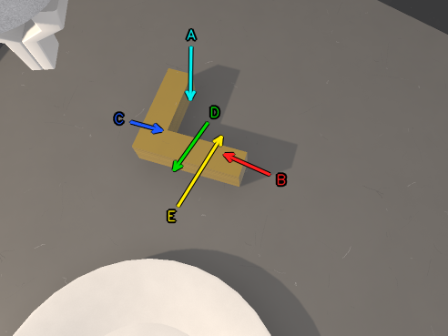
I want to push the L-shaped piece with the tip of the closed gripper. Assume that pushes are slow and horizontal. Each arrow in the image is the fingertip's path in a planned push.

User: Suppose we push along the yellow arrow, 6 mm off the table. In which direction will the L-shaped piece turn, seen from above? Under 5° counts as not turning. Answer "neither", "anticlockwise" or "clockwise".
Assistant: anticlockwise
